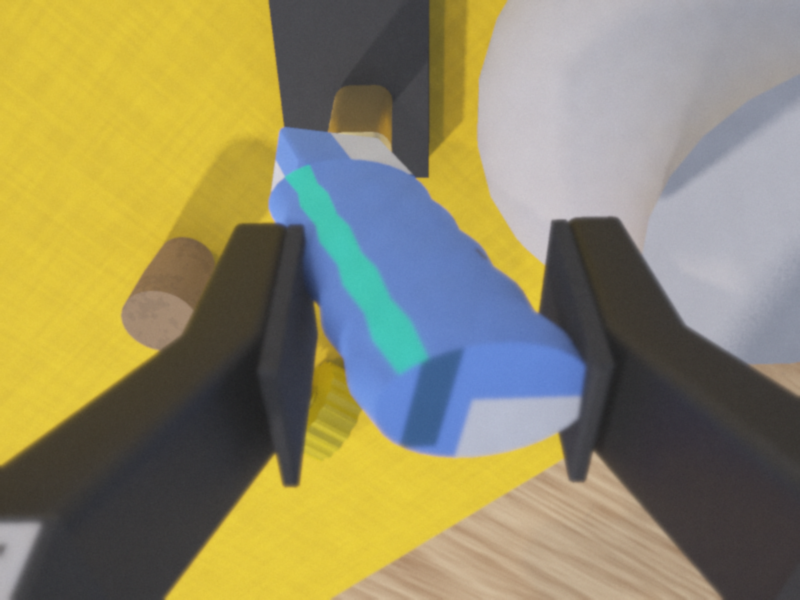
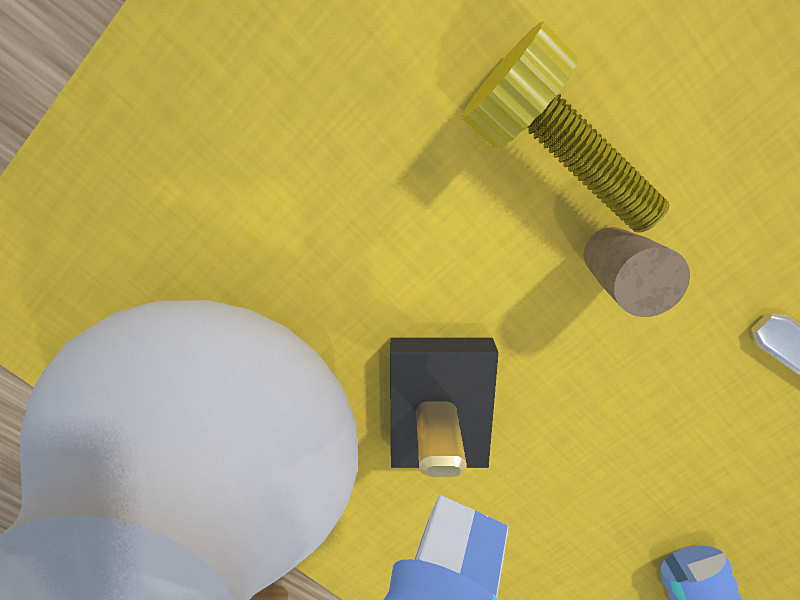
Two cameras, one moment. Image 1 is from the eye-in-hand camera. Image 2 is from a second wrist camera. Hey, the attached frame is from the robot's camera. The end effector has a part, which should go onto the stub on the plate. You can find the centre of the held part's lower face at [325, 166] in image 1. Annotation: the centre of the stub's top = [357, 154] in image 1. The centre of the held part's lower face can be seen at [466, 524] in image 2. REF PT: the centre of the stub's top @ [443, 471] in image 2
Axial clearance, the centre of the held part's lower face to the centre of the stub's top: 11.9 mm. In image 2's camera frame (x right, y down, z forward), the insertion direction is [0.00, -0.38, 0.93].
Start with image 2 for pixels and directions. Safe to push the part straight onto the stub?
Not yet. Swing the part's rear end 19.2 degrees right, pivoting on its leading end. Roll it 14.7 degrees counterclockwise, as seen from its rear end. Move the part 4 mm left and 4 mm towards the camera. Then guide it straight on.
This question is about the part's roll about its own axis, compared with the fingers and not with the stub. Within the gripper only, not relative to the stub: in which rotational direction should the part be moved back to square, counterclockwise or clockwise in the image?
Counterclockwise
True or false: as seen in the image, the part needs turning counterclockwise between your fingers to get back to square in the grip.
True
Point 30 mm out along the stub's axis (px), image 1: [347, 250]
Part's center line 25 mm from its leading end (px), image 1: [374, 236]
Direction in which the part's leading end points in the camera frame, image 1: [-0.33, -0.50, 0.80]
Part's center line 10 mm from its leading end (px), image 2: [456, 565]
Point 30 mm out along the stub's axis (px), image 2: [457, 590]
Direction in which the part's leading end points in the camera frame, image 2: [0.32, -0.43, 0.85]
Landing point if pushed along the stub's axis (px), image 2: [460, 483]
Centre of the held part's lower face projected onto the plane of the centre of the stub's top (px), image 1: [331, 134]
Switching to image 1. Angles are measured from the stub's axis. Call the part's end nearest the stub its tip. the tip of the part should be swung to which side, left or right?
right
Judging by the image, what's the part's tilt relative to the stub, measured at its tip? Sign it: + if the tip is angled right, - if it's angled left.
-17.5°
